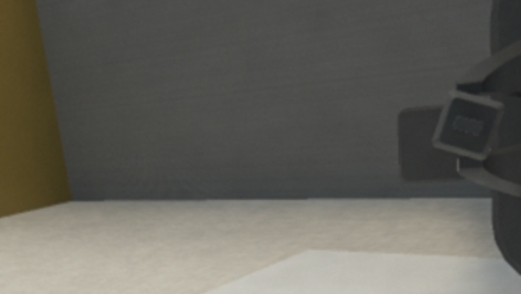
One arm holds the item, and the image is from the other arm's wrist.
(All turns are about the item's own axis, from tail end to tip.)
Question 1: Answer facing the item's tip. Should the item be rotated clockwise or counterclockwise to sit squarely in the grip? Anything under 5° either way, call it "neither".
Counterclockwise
